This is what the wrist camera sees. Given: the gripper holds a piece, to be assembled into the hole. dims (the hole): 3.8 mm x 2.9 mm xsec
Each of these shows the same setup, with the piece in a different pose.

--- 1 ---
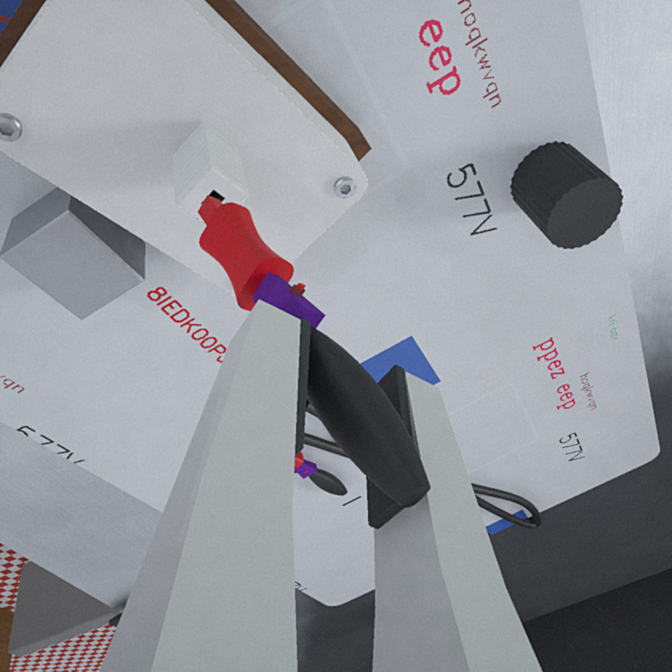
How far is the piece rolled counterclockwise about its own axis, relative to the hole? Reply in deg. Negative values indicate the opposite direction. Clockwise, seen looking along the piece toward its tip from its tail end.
8.5

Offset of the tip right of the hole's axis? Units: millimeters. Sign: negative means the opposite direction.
-1.0

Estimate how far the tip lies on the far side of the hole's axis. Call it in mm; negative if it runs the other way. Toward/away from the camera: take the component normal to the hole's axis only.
-3.1

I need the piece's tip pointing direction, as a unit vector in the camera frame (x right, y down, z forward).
[-0.49, -0.64, 0.59]

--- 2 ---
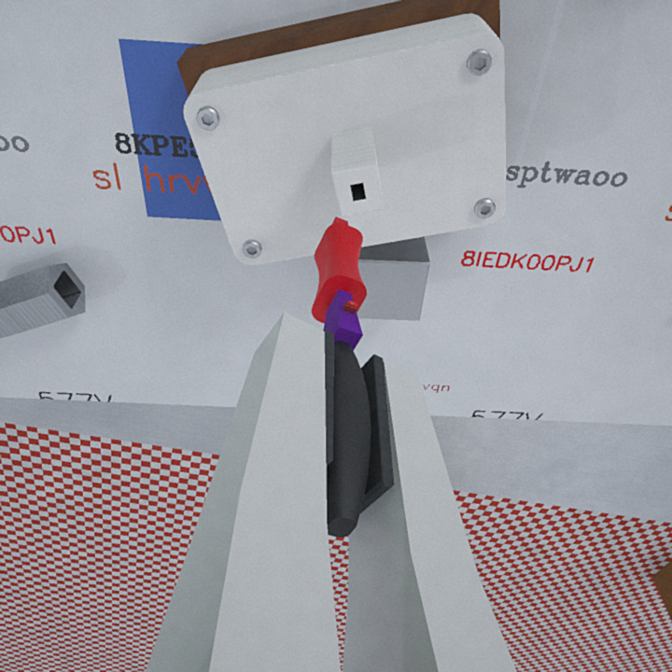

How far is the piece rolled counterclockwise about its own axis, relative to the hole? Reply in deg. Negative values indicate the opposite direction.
-35.1

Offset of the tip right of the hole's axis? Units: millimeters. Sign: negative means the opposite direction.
-4.2

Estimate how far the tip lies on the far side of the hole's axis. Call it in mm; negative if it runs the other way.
-0.4

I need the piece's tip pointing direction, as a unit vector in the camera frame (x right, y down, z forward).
[0.00, -0.65, 0.76]

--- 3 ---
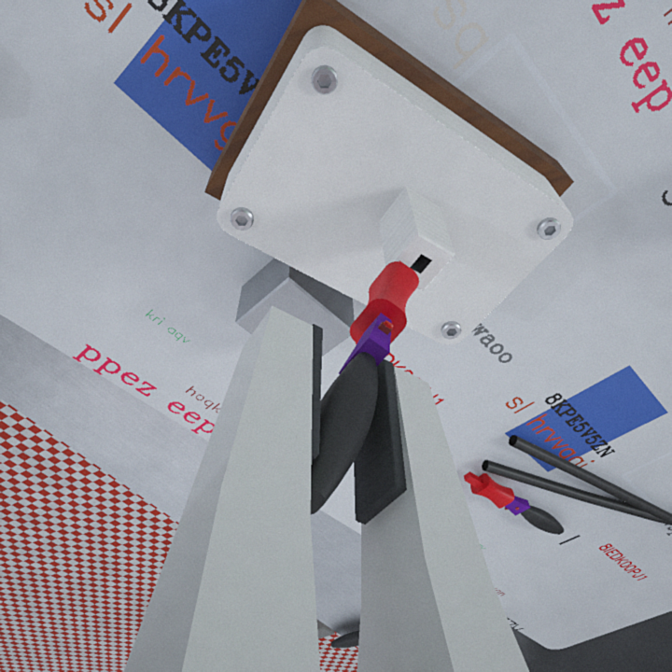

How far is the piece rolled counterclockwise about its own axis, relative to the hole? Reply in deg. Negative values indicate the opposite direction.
0.0

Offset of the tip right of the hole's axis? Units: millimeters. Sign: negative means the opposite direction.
-4.3

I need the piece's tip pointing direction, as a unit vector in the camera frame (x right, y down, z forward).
[0.24, -0.47, 0.85]

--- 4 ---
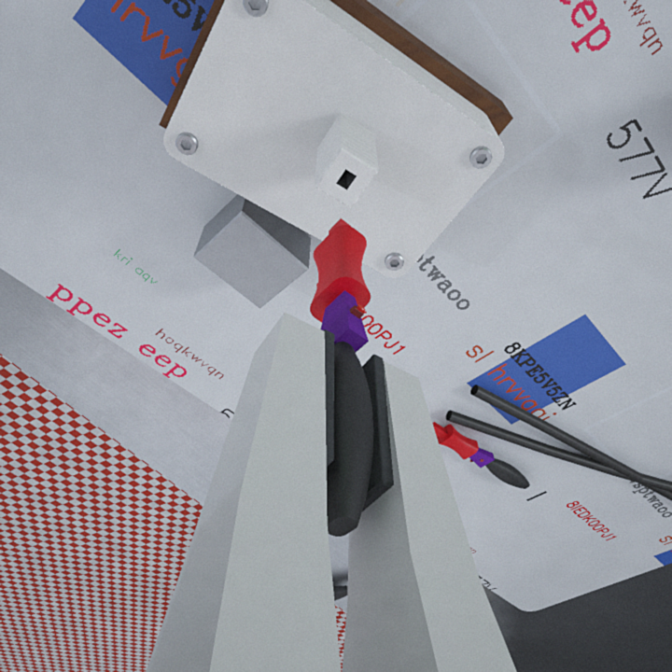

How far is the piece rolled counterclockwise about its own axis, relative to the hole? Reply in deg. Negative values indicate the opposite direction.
-7.6

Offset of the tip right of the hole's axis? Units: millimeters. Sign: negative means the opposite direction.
-1.4

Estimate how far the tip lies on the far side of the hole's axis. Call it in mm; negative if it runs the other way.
2.0

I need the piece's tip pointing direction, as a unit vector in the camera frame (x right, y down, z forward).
[0.00, -0.64, 0.77]

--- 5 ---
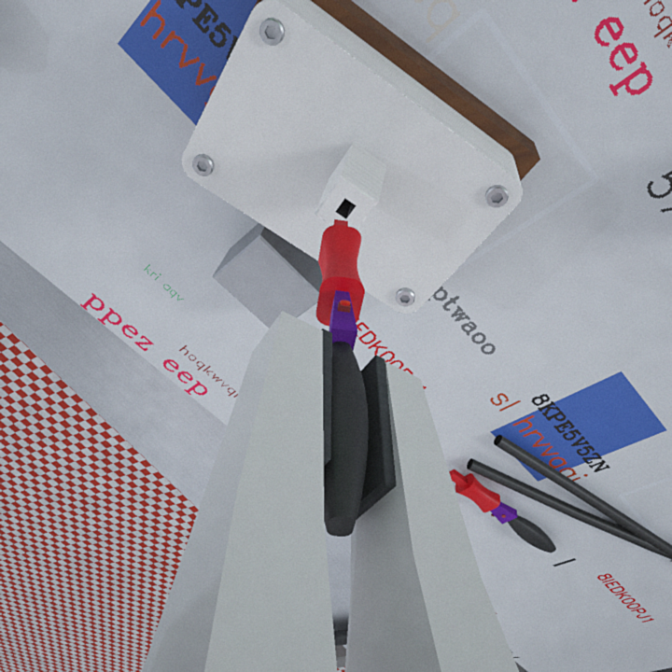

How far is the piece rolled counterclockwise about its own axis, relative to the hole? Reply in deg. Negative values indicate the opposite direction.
23.8

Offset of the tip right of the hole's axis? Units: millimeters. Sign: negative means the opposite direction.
0.0

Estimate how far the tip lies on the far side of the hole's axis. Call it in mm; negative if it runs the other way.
-1.1

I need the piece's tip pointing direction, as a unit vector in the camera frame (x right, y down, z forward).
[0.00, -0.64, 0.77]

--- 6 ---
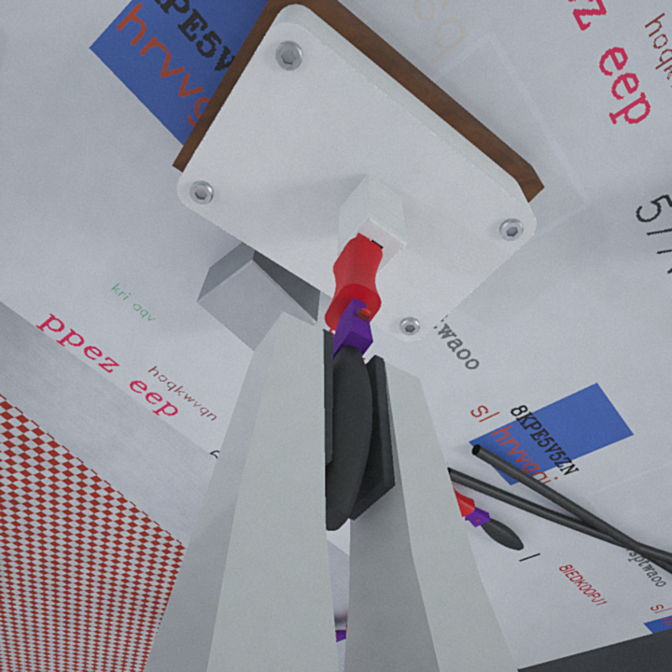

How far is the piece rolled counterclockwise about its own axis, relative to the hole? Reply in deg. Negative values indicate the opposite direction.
7.8

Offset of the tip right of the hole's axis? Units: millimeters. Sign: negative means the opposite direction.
-2.4

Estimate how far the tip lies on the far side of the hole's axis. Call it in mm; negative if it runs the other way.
-1.9

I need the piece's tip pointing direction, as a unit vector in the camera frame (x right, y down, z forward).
[0.08, -0.59, 0.81]
